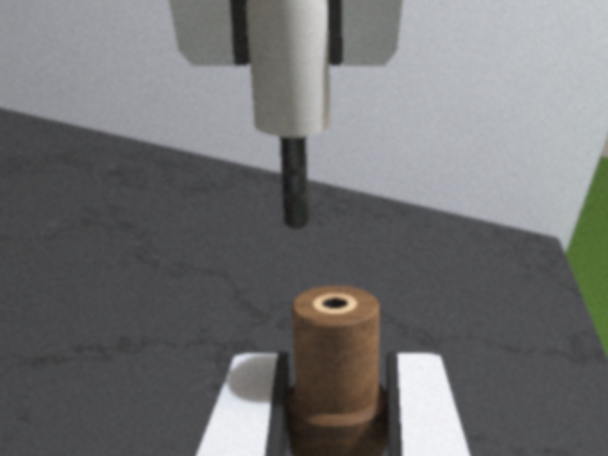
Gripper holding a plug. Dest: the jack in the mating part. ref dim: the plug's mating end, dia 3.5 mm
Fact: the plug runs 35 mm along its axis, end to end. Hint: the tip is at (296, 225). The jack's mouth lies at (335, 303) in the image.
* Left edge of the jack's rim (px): (321, 303)
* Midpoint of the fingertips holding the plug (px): (291, 64)
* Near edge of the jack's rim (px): (335, 309)
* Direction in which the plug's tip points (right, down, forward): [-0.01, 0.80, 0.60]
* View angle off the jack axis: 64°
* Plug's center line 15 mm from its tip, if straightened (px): (291, 113)
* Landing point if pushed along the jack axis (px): (300, 302)

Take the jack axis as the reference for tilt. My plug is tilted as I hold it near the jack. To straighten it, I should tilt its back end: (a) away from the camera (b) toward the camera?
a

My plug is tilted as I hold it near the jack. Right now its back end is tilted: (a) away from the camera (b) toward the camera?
b

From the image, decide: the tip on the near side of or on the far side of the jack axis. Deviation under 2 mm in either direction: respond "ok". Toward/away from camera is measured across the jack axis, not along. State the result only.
ok
